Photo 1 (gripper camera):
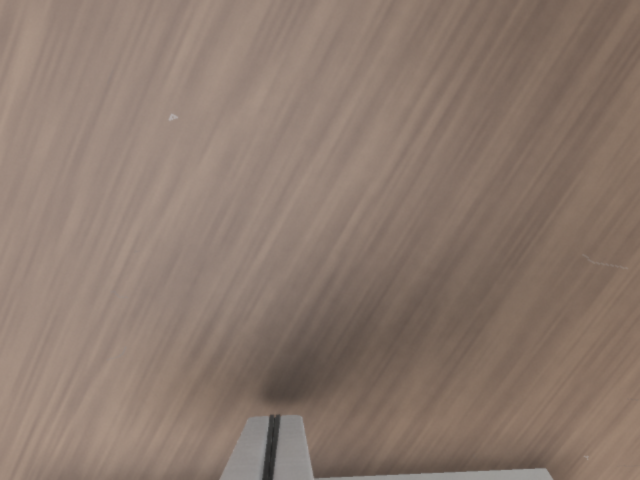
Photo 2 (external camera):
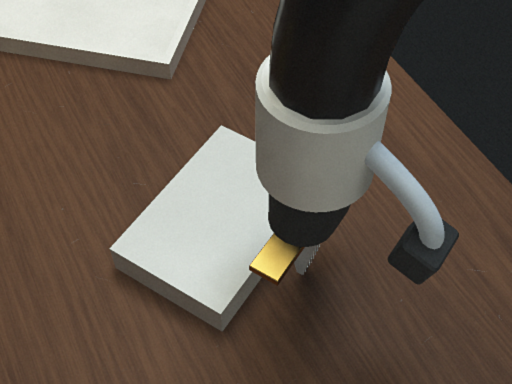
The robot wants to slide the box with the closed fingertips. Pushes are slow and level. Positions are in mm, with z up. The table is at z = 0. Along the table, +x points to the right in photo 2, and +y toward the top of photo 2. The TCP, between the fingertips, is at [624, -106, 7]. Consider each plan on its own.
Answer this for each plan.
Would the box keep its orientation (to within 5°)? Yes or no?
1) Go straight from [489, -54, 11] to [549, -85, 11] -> No
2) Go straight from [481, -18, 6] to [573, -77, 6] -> Yes
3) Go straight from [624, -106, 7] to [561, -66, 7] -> Yes
